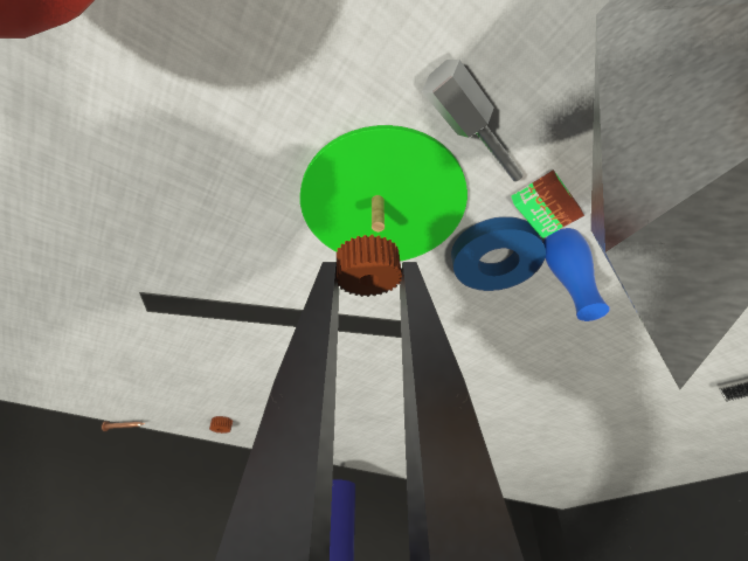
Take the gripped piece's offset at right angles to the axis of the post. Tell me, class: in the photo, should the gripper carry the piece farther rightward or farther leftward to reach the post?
It should carry it farther rightward.
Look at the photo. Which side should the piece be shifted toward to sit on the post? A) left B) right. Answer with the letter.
B
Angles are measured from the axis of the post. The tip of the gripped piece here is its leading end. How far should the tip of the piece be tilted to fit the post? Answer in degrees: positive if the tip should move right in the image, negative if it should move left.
+4°
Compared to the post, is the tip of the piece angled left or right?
Left.
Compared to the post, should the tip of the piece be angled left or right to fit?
Right.
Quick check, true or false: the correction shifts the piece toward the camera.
False
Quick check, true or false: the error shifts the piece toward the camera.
True
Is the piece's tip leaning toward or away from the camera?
It's leaning toward the camera.
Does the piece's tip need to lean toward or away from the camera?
It needs to lean away from the camera.
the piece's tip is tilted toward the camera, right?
yes
